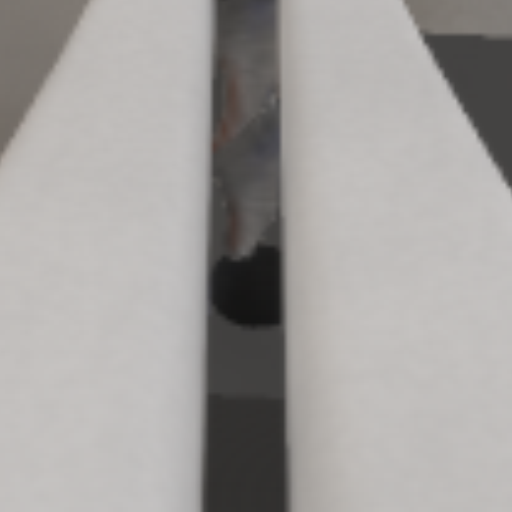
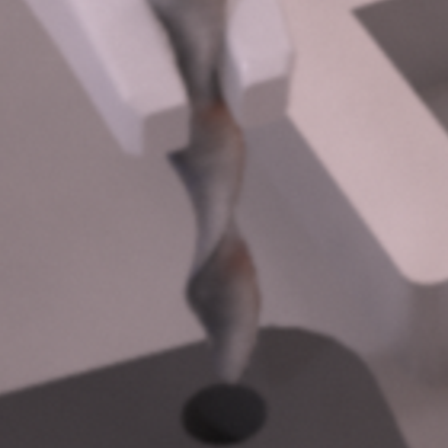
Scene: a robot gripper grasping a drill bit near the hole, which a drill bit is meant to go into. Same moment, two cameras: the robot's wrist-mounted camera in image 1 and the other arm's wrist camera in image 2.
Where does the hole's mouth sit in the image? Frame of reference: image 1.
(256, 285)

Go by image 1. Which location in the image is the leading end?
(244, 227)

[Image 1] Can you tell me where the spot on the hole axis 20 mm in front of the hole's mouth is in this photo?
(257, 140)

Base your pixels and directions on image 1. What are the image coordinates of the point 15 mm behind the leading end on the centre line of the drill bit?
(244, 113)

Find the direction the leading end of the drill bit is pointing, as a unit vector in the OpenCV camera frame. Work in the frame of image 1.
[0.00, 0.69, 0.73]

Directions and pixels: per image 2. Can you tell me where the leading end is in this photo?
(229, 357)

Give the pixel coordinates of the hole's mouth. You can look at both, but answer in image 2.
(224, 414)

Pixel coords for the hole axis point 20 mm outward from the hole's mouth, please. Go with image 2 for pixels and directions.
(203, 250)

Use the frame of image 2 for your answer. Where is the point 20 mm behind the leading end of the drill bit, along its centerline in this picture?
(208, 185)

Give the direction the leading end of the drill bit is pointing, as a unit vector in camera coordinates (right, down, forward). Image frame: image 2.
[0.06, 0.69, 0.72]

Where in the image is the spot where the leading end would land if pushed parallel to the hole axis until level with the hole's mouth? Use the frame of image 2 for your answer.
(236, 415)

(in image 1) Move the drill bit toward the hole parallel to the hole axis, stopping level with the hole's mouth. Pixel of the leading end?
(244, 279)

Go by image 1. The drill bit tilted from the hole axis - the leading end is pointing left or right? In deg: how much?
0 degrees

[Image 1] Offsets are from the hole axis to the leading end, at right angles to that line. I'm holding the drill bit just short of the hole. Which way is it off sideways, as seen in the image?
Left.

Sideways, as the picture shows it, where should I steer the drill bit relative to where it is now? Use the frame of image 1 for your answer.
Further right

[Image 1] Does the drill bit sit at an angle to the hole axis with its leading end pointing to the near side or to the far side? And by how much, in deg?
0 degrees
